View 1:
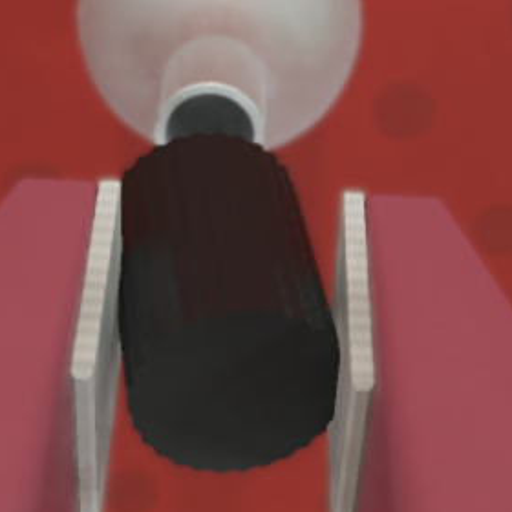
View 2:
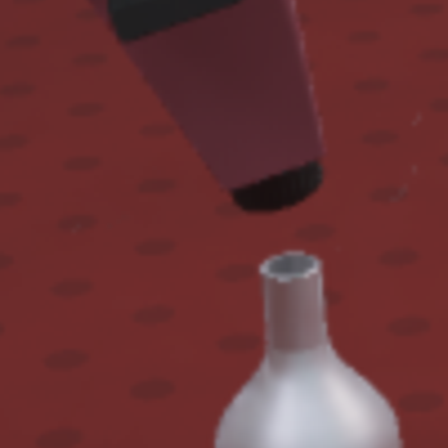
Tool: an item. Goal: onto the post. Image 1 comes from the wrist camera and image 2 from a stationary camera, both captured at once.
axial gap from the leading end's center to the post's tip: 16 mm
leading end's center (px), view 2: (278, 185)
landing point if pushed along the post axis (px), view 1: (209, 142)
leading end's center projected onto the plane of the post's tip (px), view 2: (286, 265)
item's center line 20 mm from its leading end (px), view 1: (233, 368)
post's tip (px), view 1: (209, 135)

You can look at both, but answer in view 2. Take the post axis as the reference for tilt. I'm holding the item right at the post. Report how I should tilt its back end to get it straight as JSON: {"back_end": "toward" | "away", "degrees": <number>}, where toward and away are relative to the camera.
{"back_end": "away", "degrees": 10}
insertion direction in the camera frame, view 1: [-0.03, -0.40, 0.92]
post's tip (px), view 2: (290, 265)
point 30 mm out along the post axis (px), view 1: (196, 280)
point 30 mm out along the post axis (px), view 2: (274, 109)
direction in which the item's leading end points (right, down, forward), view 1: [-0.17, -0.57, 0.80]

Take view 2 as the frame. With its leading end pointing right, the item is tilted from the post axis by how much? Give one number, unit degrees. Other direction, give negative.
11

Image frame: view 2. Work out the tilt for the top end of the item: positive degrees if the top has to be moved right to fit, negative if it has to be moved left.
+11°
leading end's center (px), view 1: (203, 211)

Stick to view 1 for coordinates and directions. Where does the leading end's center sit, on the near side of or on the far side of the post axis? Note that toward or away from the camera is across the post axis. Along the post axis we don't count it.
far side

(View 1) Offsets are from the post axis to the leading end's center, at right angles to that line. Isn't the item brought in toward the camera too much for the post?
No

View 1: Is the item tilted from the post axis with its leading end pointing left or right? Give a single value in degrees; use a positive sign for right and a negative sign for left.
-10

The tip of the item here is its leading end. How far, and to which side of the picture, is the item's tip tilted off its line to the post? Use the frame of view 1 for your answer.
10° to the left
